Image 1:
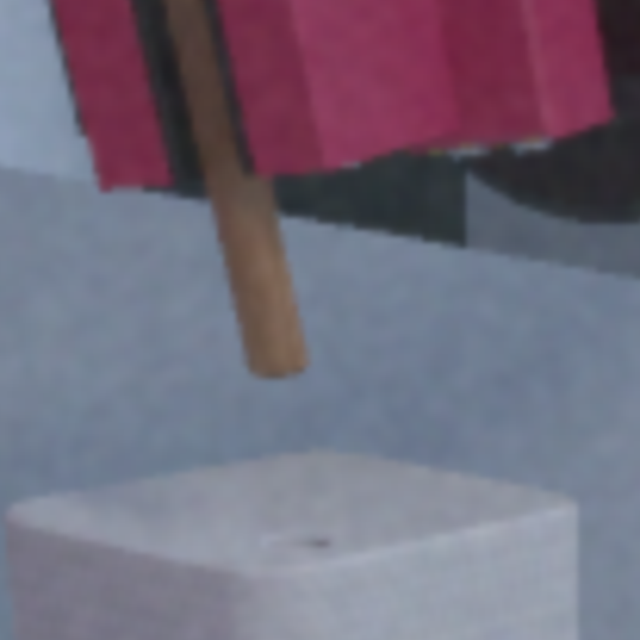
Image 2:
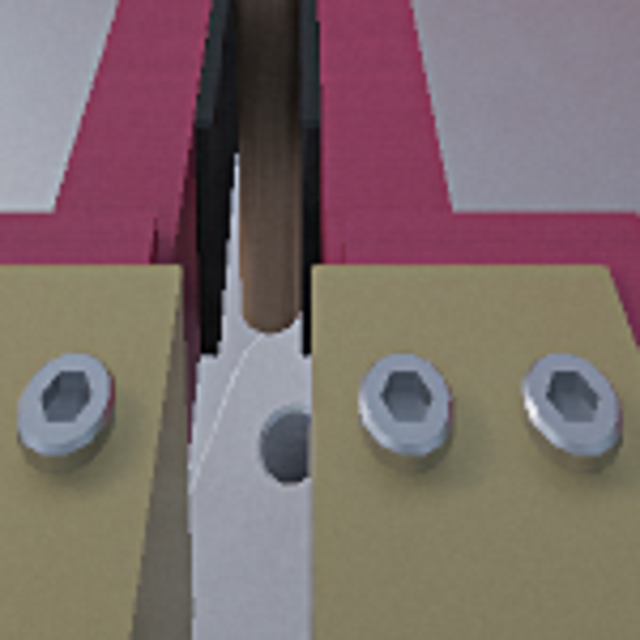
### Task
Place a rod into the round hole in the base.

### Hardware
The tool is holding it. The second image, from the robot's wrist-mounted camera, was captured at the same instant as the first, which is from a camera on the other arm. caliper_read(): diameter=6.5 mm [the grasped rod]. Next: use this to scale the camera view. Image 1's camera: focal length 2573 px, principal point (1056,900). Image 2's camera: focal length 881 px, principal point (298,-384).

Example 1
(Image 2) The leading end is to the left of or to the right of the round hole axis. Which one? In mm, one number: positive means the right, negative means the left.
0.8

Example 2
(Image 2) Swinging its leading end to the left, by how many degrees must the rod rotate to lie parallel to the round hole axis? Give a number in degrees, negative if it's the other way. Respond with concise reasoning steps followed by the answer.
Leading end at (270,310)
30 mm back along its center line: (268,65)
If it were straight, that would be at (220,82)
The difference has a component of 51.3 px to the right
At about 10.3 px/mm, that's 51.3 / 10.3 = 5.0 mm
Its rear end leans asin(5.0 / 30) = 10° that way, so its leading end points to the left
Answer: -10
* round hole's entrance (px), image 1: (297,540)
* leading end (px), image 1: (280,374)
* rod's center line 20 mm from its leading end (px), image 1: (238,185)
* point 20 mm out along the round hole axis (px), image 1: (289,357)
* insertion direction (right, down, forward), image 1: [-0.06, 0.94, 0.35]
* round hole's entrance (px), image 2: (292,443)
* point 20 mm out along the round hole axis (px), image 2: (262,310)
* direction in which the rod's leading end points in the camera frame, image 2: [0.00, 0.98, 0.21]
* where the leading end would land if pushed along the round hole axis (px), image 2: (297,431)
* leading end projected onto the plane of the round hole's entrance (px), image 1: (288,541)

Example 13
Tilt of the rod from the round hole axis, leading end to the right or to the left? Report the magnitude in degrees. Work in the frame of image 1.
10 degrees right

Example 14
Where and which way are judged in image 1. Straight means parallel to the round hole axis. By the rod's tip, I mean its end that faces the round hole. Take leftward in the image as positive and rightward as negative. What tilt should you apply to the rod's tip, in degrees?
10°
